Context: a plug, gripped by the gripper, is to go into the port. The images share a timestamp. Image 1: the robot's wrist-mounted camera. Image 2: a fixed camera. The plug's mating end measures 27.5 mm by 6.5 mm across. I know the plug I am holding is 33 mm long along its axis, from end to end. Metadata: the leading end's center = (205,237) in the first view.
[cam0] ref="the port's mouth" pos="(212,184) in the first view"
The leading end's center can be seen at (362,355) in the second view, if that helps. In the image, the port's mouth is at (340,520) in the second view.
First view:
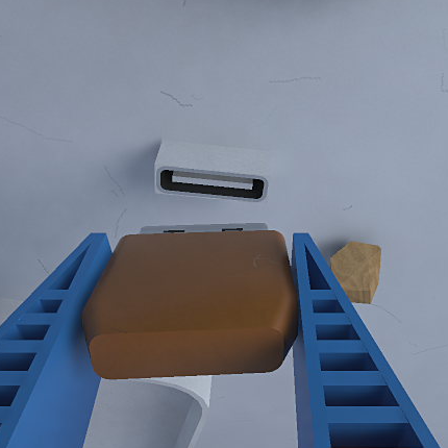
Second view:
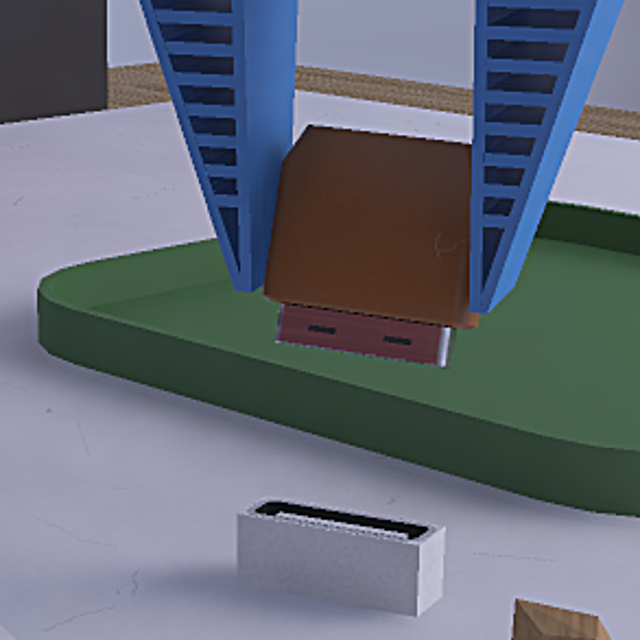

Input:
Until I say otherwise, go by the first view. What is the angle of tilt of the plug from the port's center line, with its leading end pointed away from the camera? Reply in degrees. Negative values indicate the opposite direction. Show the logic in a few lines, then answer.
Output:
If it were straight, the plug would be seen about 46° from end-on
It's seen about 30° from end-on
Its rear end leans 46 - 30 = 16° nearer to the camera, so its leading end points further from the camera
Answer: 16

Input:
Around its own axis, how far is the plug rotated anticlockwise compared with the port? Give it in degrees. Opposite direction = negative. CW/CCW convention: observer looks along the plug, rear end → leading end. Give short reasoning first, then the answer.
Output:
Across its leading end, its midline runs from (141,239) to (268,235)
Matched to the port, that would run from (140,231) to (267,242)
So it's rolled about 7° anticlockwise
Answer: 7

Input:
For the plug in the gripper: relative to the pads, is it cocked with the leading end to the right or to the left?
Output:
left

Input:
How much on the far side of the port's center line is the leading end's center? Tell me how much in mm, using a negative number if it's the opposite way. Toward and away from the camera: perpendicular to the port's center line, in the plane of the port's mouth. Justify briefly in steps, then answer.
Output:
The first view: leading end at (205,237), port at (212,184)
The second view: leading end at (362,355), port at (340,520)
Let g be the gap along the axis, d the offset away from the first view's camera, and s the offset to the right in the first view
s ≈ 0.0 mm
In the first view it looks 11.5 mm out along the axis: 0.63 g + 0.77 d = 11.5
In the second view it looks 25.5 mm out along the axis: 0.95 g - 0.29 d - 0.14 s = 25.5
Solving: g = 25.1 mm, d = -5.6 mm
Answer: -5.6

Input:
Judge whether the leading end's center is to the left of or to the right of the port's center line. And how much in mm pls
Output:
0.0 mm

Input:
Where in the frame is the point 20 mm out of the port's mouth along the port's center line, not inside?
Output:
(204,238)

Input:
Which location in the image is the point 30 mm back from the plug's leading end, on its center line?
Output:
(190,336)

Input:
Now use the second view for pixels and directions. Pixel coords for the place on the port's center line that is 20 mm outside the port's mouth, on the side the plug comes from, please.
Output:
(344,396)

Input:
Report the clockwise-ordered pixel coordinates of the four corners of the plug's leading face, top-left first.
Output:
(272,341), (443,367), (452,369), (284,343)

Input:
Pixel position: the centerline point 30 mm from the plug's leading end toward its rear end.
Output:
(392,160)

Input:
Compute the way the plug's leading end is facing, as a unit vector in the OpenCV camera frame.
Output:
[-0.15, 0.98, 0.12]

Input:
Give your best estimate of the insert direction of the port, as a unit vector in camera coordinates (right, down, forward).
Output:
[-0.01, 0.93, 0.37]

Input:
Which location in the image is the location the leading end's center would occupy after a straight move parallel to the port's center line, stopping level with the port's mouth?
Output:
(357,510)

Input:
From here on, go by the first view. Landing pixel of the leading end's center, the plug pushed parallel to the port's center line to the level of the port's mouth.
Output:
(214,168)

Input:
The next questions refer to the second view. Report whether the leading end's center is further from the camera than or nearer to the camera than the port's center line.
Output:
further

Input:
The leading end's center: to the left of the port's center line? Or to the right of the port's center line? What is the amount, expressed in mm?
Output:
right, 2.6 mm

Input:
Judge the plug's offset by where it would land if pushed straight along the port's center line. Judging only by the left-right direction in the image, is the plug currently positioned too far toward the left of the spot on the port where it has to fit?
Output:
No
